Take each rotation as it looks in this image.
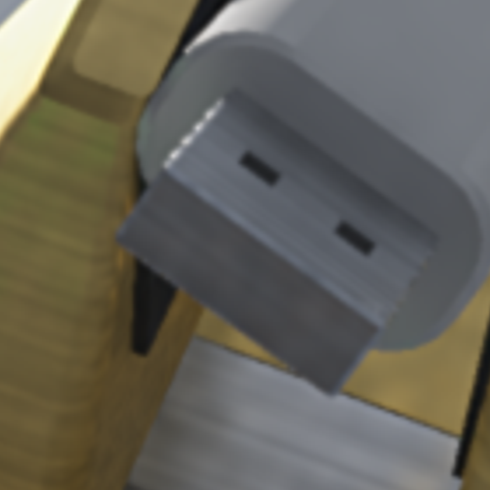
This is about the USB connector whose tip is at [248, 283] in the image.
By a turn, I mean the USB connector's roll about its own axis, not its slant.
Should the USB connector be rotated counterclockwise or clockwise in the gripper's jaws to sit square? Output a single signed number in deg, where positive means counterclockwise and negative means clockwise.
17
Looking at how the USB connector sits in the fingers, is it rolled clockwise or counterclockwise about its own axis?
clockwise
